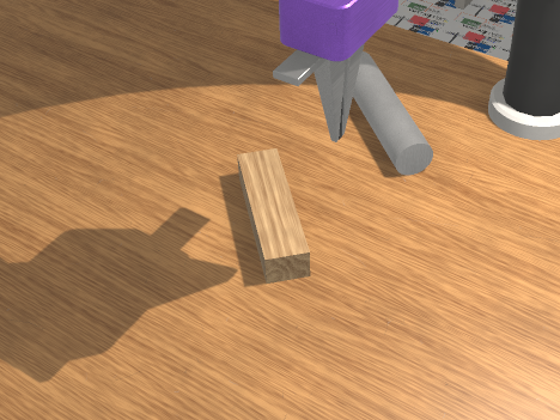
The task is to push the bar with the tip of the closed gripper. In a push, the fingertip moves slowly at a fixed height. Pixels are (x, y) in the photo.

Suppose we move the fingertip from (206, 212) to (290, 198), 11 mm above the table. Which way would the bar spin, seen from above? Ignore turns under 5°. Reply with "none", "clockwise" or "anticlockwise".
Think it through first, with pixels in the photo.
In the photo, it goes mostly right.
The center of mass is at (271, 212).
The push's line passes above the center of mass.
Pushing right, above the center of mass, turns it clockwise.
Answer: clockwise
